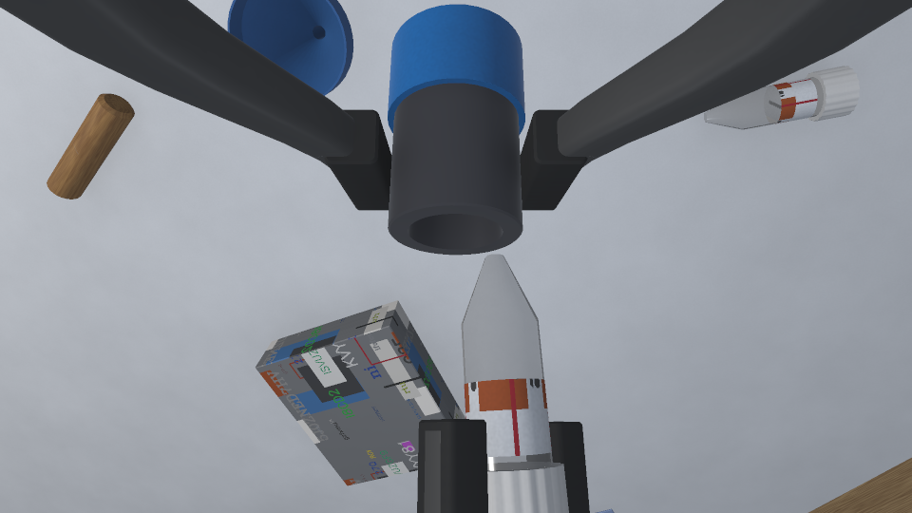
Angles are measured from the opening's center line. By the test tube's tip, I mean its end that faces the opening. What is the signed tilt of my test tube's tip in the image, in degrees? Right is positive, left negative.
-3°
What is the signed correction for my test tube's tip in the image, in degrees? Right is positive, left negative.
3°
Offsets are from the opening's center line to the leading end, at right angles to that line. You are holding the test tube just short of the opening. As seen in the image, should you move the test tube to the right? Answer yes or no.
No
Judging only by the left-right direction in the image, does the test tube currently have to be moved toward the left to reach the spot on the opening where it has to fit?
Yes
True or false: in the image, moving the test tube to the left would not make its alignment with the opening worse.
True
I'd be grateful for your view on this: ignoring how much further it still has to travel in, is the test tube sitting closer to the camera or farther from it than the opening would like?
farther
